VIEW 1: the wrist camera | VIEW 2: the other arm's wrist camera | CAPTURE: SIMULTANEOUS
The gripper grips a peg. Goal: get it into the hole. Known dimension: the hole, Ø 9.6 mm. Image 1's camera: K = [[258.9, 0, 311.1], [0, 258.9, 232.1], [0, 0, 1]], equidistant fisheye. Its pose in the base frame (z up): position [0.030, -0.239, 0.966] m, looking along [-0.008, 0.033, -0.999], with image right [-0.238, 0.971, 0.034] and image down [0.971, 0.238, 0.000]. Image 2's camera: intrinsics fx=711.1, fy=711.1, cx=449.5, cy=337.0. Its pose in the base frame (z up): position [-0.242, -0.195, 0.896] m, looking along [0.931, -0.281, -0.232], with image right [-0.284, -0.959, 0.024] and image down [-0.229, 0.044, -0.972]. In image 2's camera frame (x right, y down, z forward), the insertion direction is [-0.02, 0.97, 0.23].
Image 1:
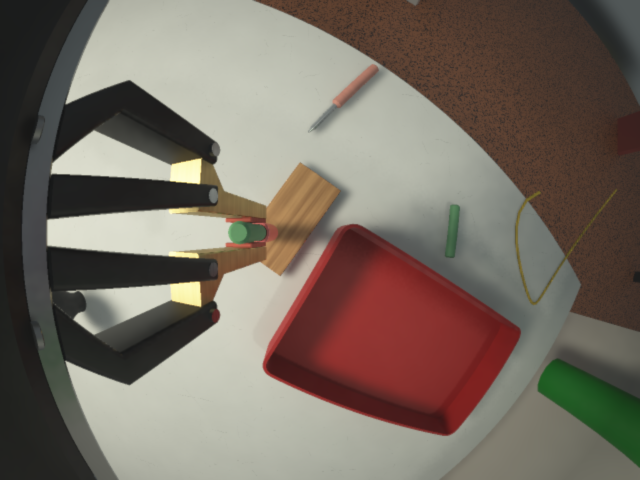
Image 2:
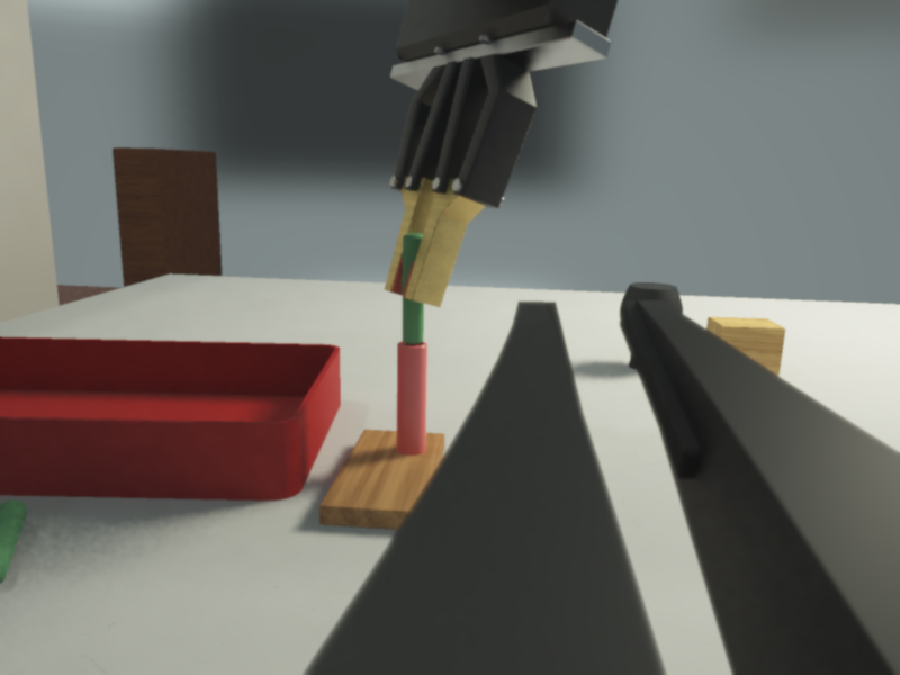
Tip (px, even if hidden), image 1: (258, 232)
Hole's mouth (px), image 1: (258, 232)
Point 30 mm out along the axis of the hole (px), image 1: (247, 232)
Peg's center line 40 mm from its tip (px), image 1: (241, 232)
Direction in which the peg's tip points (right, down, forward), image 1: [-0.03, 0.00, 1.00]
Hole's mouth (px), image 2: (412, 343)
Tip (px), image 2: (412, 343)
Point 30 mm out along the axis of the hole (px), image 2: (413, 271)
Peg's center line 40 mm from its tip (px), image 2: (413, 246)
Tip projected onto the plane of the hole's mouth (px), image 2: (412, 343)
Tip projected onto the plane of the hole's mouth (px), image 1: (258, 232)
